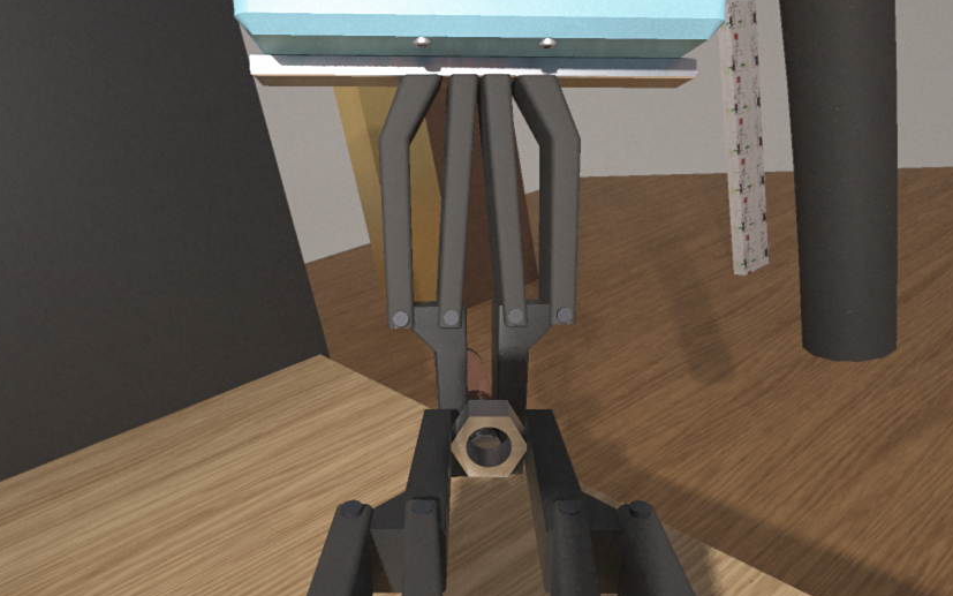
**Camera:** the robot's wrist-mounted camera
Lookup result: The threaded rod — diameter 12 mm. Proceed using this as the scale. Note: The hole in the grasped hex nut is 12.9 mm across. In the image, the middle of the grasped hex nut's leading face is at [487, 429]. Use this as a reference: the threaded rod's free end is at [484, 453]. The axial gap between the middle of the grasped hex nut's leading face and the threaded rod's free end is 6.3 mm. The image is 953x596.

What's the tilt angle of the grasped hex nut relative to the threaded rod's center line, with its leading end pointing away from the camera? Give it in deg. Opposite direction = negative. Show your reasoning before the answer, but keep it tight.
If it were straight, the grasped hex nut would be seen about 24° from end-on
It's seen about 29° from end-on
Its back end leans 29 - 24 = 5° further from the camera, so its leading end points nearer to the camera
Answer: -5
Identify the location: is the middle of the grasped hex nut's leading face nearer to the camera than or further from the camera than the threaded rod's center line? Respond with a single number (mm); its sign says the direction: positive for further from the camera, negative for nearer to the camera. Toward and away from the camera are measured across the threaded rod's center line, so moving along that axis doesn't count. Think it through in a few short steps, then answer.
Leading end at [487, 429], threaded rod at [484, 453]
Gap along the axis ≈ 6.3 mm
Pushed straight on, it lands at [485, 421]
Its miss has a component of 30.5 px nearer to the camera
Scale that way ≈ 3.03 px/mm
Offset = 30.5 / 3.03 = 10.1 mm
Answer: -10.1
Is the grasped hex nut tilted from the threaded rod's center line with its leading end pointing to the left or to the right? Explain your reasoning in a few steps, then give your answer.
Leading end at [487, 429]
10 mm back along its center line: [488, 446]
If it were straight, that would be at [492, 443]
The difference has a component of 4.2 px to the left
At about 3.57 px/mm, that's 4.2 / 3.57 = 1.2 mm
Its back end leans asin(1.2 / 10) = 7° that way, so its leading end points to the right
Answer: right
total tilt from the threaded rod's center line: 8°
